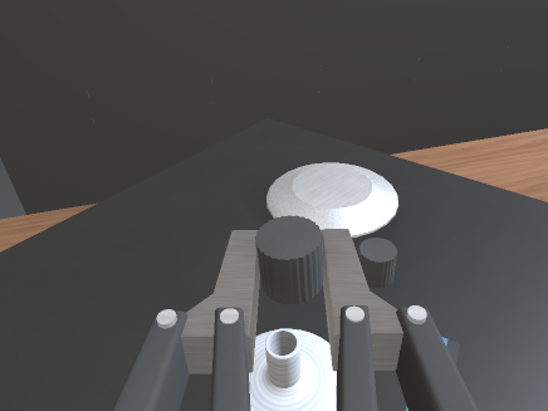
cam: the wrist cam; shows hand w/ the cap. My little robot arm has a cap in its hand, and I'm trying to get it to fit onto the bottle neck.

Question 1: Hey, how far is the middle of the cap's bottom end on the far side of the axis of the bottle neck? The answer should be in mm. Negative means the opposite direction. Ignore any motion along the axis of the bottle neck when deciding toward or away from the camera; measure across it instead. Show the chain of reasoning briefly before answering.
Leading end at (292, 280), bottle neck at (282, 342)
Gap along the axis ≈ 30.7 mm
Pushed straight on, it lands at (295, 340)
Its miss has a component of 1.3 px farther from the camera
Scale that way ≈ 2.35 px/mm
Offset = 1.3 / 2.35 = 0.6 mm
Answer: 0.6
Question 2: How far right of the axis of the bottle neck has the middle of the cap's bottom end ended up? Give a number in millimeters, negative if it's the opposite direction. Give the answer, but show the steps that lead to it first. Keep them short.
Leading end at (292, 280), bottle neck at (282, 342)
Gap along the axis ≈ 30.7 mm
Pushed straight on, it lands at (295, 340)
Its miss has a component of 12.7 px right
Scale that way ≈ 2.74 px/mm
Offset = 12.7 / 2.74 = 4.6 mm
Answer: 4.6
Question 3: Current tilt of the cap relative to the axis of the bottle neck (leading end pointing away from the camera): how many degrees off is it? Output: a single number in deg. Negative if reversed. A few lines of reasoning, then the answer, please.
If it were straight, the cap would be seen about 45° from end-on
It's seen about 43° from end-on
Its top leans 45 - 43 = 2° closer to the camera, so its leading end points farther from the camera
Answer: 2
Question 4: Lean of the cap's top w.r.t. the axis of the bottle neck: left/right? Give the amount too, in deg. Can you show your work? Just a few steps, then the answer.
Leading end at (292, 280)
10 mm back along its center line: (290, 257)
If it were straight, that would be at (291, 257)
The difference has a component of 1.0 px left
At about 3.2 px/mm, that's 1.0 / 3.2 = 0.3 mm
Its top leans asin(0.3 / 10) = 2° that way, so its leading end points right
Answer: 2 degrees left
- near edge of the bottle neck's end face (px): (283, 358)
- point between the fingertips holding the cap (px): (290, 246)
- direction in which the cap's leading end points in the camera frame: [0.06, 0.83, 0.55]
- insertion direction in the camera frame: [0.03, 0.85, 0.53]
